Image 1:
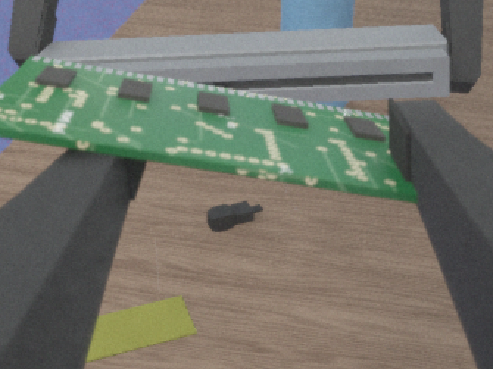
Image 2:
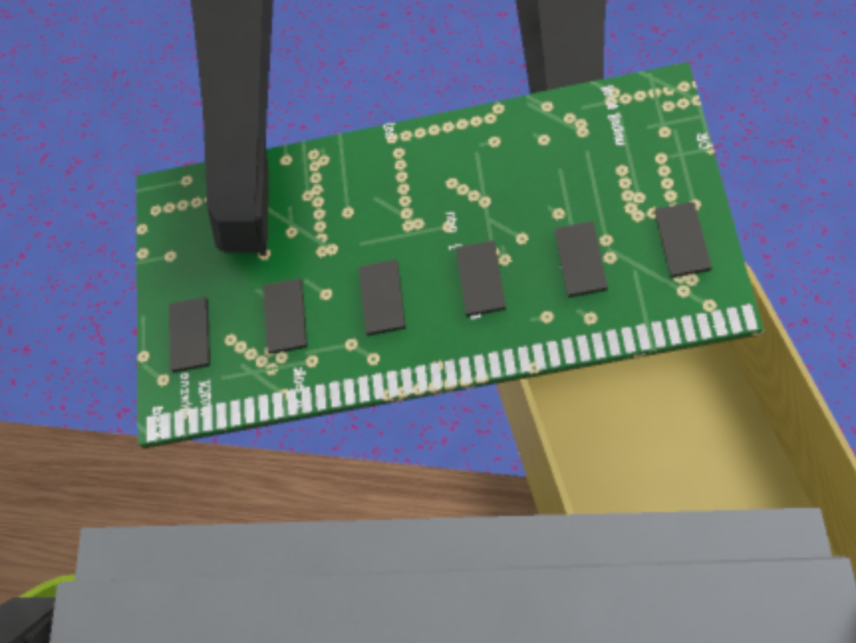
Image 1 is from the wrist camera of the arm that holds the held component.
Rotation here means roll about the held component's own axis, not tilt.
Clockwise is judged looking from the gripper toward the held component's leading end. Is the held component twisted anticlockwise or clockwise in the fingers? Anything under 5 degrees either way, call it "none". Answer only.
Clockwise
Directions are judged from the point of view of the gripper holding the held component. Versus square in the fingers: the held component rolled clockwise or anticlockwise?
Clockwise
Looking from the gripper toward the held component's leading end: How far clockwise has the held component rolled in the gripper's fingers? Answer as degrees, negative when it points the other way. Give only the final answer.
13
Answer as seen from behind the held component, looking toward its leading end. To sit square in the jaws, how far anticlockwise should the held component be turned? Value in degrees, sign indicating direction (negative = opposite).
13
